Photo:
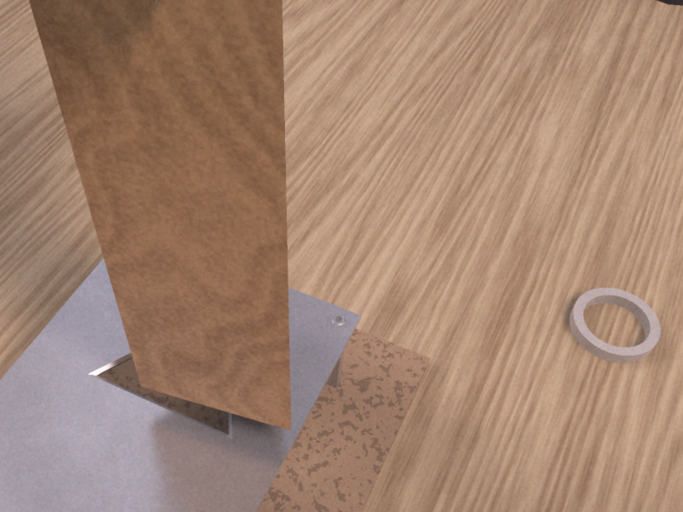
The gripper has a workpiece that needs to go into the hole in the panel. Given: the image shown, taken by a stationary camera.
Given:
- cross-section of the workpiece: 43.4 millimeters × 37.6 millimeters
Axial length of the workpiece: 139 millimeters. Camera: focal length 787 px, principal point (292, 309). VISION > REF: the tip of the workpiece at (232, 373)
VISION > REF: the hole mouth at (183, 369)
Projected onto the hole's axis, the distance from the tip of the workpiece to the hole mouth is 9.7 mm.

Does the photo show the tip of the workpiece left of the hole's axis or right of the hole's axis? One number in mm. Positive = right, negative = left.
13.5

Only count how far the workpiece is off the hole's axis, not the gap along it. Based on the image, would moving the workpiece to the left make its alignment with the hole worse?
No

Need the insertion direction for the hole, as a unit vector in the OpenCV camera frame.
[-0.02, 0.61, 0.79]

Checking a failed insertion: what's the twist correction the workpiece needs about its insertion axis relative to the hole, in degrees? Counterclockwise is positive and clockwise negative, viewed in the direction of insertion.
-7°

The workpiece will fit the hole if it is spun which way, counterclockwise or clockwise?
clockwise

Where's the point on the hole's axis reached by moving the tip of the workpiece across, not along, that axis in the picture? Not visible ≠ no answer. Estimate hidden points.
(180, 350)

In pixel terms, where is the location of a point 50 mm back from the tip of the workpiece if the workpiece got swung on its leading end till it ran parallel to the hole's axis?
(223, 253)

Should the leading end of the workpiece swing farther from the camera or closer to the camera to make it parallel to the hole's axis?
Farther

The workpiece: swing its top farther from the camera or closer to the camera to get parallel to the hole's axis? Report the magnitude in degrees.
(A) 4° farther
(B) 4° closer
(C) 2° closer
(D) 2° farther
C

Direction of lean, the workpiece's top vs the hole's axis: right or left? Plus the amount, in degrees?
Left, 2°

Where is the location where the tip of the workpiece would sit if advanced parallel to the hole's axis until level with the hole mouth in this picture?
(233, 392)

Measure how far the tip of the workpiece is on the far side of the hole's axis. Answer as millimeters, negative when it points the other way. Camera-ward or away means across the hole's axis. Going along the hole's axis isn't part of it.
-9.9

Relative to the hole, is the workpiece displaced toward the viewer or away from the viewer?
Toward the viewer
